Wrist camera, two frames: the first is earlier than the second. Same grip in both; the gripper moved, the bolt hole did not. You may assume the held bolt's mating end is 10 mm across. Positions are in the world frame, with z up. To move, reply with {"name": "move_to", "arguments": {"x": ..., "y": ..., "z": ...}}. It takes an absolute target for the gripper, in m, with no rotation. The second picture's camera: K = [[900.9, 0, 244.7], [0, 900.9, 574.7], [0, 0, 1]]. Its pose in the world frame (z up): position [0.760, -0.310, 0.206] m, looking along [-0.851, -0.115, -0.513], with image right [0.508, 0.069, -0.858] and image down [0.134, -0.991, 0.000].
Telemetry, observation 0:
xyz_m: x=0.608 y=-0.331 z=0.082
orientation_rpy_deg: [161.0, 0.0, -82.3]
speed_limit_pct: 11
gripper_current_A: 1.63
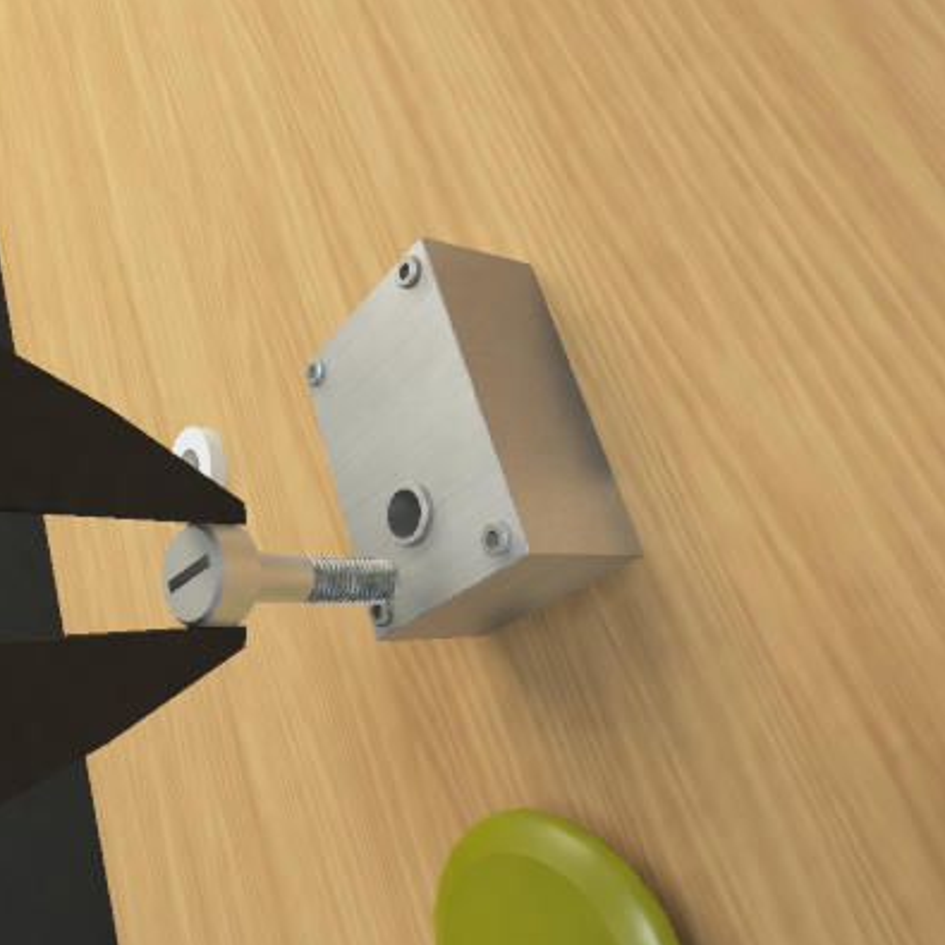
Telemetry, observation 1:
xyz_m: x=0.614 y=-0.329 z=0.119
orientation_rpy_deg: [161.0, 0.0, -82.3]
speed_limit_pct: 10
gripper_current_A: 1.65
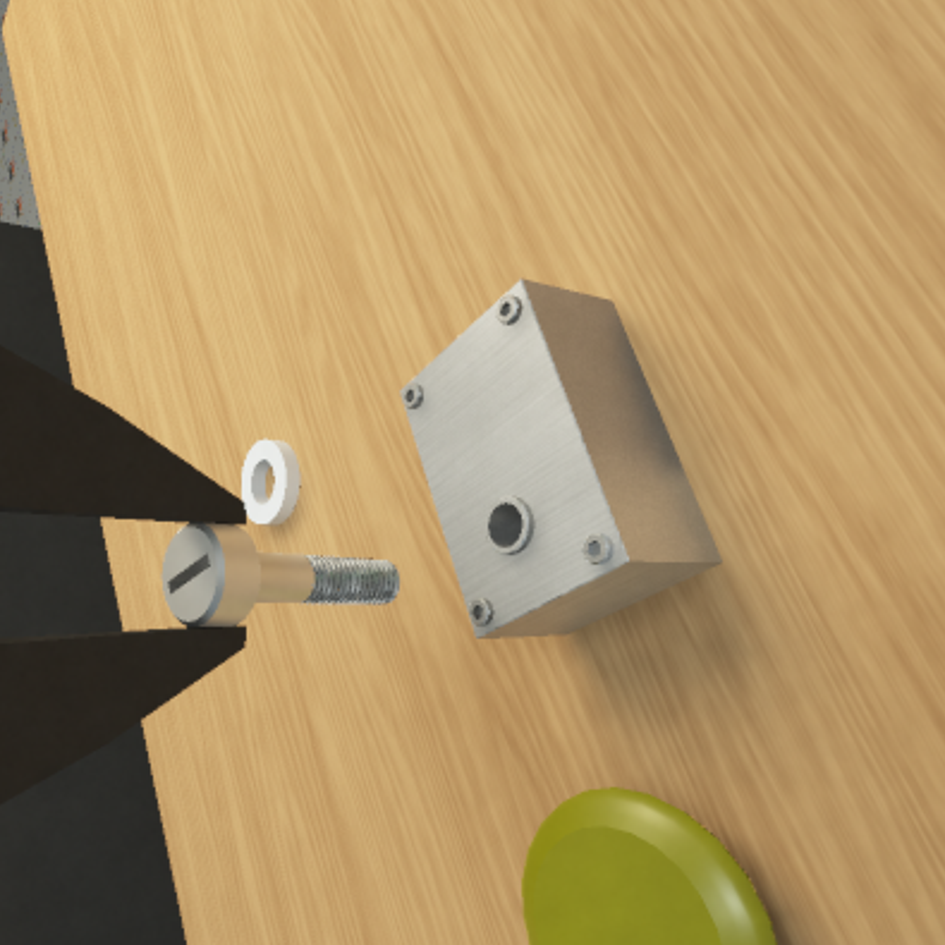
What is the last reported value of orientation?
[161.0, 0.0, -82.3]
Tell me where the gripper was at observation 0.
x=0.608 y=-0.331 z=0.082
